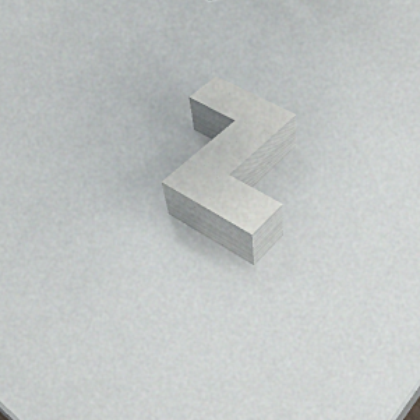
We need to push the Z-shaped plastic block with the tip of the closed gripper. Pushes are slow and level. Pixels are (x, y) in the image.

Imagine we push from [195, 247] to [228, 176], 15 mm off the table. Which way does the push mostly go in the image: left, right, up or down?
up

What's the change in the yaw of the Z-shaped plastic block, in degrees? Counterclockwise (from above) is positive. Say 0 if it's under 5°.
0
